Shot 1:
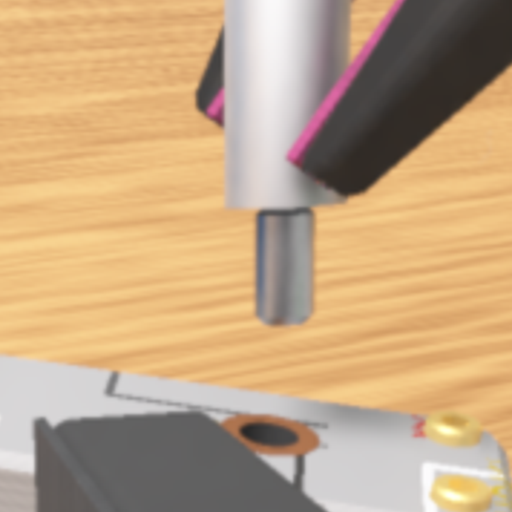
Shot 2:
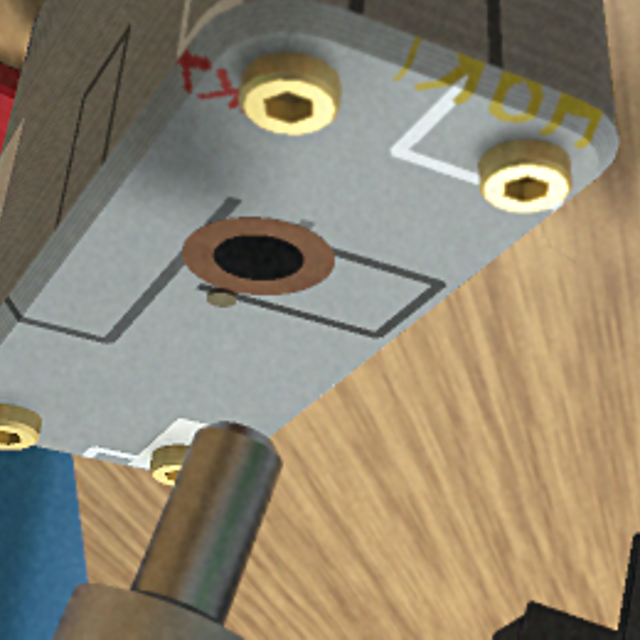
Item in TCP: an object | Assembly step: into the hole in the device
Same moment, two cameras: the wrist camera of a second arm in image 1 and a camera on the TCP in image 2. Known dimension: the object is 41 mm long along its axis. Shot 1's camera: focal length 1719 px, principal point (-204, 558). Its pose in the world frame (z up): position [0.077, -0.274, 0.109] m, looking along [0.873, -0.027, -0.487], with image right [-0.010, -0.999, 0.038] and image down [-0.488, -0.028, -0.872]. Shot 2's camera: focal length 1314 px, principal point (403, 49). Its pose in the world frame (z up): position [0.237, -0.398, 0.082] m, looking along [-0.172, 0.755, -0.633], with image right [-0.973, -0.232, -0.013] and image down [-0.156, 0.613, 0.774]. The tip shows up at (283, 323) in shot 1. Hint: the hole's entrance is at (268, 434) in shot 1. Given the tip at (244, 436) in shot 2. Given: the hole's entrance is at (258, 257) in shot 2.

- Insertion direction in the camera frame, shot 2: [0.01, -0.77, 0.63]

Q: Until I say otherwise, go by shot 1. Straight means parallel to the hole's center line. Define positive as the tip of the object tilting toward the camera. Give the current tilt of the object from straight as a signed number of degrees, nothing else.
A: 13

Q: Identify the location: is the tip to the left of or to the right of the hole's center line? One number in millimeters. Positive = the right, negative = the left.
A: -0.5

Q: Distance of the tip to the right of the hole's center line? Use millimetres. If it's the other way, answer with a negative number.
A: -0.5
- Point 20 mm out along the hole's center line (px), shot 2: (228, 579)
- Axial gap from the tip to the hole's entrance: 11.6 mm
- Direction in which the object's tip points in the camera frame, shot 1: [0.06, 0.97, 0.24]
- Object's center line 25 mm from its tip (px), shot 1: (287, 48)
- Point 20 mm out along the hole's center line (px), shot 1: (306, 238)
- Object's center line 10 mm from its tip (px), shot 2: (177, 607)

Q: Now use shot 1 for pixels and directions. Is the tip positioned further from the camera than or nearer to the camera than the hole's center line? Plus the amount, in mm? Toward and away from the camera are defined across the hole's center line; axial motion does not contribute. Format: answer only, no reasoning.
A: Nearer, 0.4 mm
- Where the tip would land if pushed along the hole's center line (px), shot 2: (260, 262)
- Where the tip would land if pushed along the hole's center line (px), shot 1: (262, 435)

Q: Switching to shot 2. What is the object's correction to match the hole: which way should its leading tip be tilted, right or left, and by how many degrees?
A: Left, 16 degrees

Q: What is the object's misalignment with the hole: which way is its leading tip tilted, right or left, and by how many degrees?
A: Right, 16 degrees
